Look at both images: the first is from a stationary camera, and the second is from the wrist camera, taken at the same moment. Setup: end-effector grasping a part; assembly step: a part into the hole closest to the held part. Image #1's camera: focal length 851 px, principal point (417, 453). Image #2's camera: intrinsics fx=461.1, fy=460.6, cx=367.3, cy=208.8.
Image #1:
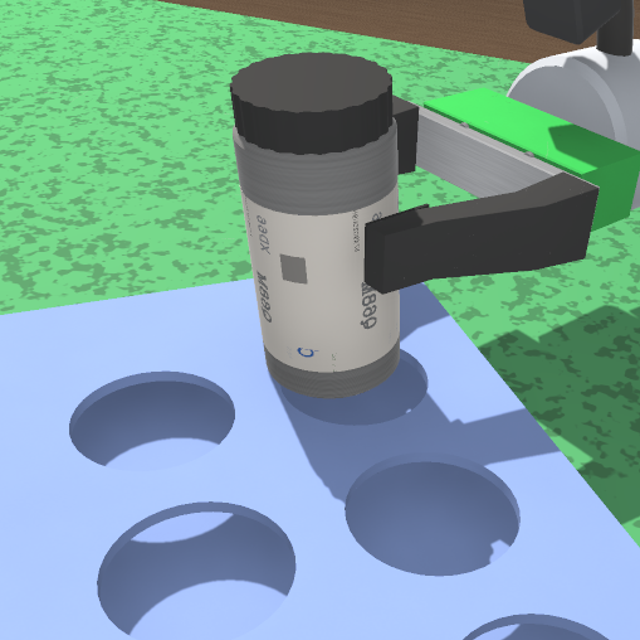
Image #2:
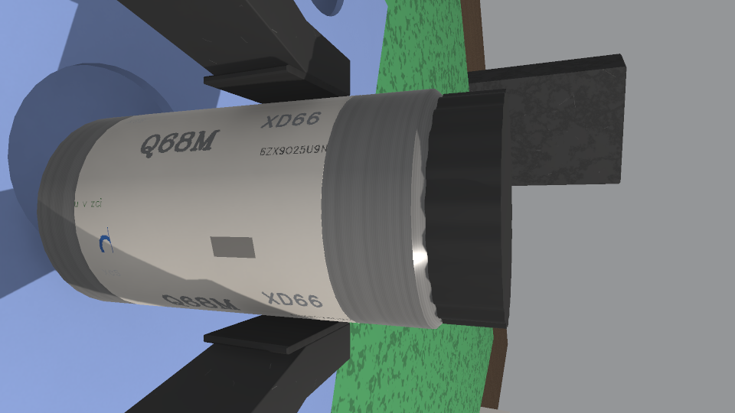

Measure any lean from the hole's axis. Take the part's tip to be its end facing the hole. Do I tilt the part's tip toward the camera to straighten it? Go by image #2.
No.
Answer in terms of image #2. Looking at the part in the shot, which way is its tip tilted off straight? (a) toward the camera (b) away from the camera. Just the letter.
a
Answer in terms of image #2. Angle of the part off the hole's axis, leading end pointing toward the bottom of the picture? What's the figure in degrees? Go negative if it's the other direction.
0
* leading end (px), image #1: (333, 359)
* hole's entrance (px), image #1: (354, 378)
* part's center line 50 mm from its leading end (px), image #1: (324, 239)
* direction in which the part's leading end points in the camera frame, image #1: [0.00, 0.72, 0.69]
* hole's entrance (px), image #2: (117, 165)
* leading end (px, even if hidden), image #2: (122, 209)
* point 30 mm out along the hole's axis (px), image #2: (200, 160)
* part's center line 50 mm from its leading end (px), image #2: (281, 209)
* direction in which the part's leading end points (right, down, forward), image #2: [-0.94, 0.00, 0.33]
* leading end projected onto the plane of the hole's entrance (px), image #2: (118, 209)
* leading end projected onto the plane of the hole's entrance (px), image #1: (333, 363)
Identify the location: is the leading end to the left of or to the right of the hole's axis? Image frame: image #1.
left
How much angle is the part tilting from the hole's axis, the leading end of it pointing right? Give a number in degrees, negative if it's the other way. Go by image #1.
+3
